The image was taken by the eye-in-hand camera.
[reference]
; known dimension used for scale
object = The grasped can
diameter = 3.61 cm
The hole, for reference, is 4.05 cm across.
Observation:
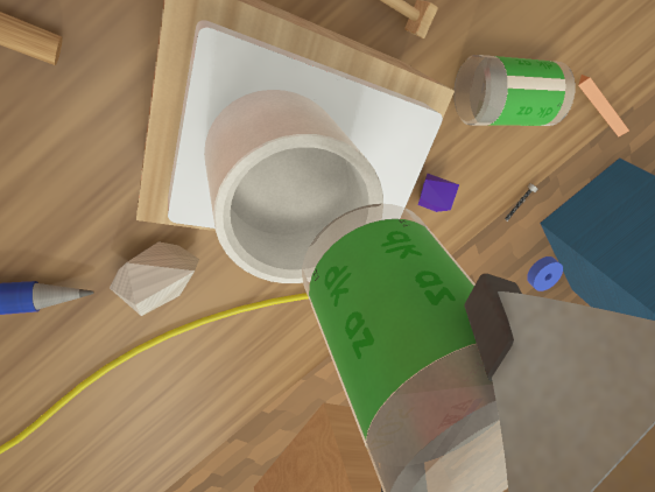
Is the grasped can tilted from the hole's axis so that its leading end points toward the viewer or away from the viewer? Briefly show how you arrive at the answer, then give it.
If it were straight, the grasped can would be seen about 40° from end-on
It's seen about 43° from end-on
Its back end leans 43 - 40 = 3° away from the viewer, so its leading end points toward the viewer
=> Toward

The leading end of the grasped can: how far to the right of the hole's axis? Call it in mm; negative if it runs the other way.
9.4

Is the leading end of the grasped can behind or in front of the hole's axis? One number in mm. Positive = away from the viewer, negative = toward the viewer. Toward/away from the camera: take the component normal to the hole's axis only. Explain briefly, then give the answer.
Leading end at (366, 258), hole at (305, 216)
Gap along the axis ≈ 20.7 mm
Pushed straight in, it lands at (344, 221)
Its miss has a component of 21.2 px away from the viewer
Scale that way ≈ 2.85 px/mm
Offset = 21.2 / 2.85 = 7.4 mm
=> 7.4
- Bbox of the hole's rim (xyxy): [231, 150, 371, 273]
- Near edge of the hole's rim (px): (271, 158)
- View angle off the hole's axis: 32°
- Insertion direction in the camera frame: [-0.41, -0.56, 0.72]
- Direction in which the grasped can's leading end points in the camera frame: [-0.42, -0.59, 0.69]
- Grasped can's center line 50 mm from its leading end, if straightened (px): (455, 406)
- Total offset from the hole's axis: 12.0 mm
